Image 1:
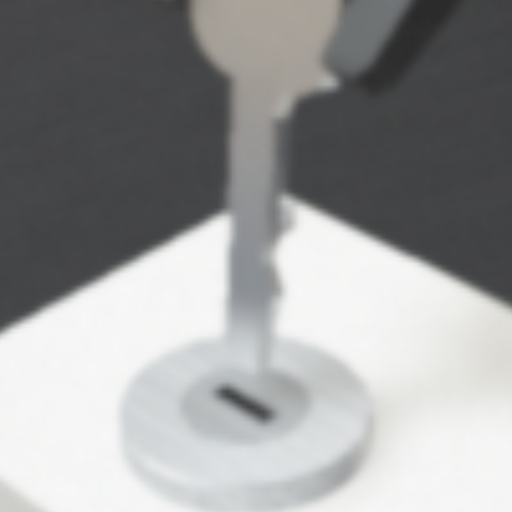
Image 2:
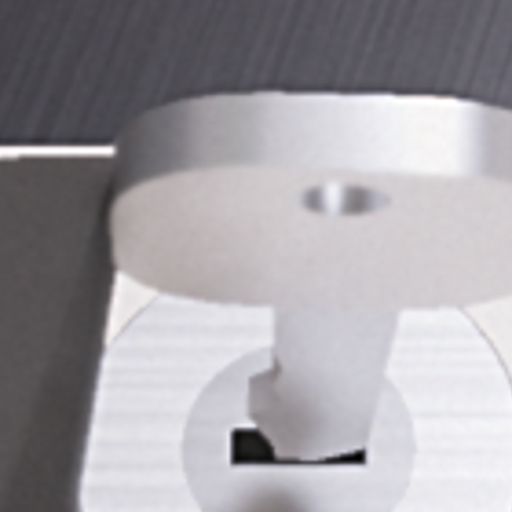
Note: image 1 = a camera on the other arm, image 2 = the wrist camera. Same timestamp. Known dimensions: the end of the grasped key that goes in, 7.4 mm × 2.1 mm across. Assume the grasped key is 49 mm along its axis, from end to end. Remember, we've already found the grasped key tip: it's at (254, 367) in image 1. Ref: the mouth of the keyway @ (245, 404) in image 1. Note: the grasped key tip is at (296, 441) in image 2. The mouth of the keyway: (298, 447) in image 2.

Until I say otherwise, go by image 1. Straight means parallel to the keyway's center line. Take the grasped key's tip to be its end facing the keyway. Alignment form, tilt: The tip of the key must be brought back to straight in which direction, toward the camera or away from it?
The tip must be brought back 10° away from the camera.
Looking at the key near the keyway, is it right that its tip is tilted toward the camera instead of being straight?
Yes
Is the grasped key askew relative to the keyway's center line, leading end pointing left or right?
left
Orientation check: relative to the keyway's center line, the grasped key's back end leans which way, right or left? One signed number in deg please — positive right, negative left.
4
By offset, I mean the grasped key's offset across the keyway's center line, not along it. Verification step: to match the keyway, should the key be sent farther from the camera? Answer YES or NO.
NO
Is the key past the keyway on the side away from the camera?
Yes
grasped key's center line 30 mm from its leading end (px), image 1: (269, 82)
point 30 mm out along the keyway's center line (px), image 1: (237, 146)
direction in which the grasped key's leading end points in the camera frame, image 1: [-0.04, 0.91, 0.41]
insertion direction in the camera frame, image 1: [0.04, 0.82, 0.56]
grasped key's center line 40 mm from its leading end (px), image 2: (336, 206)
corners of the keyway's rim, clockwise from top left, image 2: (231, 427), (366, 427), (366, 466), (230, 466)
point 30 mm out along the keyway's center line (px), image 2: (280, 187)
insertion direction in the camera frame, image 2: [0.00, 0.50, 0.86]
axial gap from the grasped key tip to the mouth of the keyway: 4 mm
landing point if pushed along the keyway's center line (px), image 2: (298, 469)
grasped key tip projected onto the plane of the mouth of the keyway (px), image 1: (254, 398)
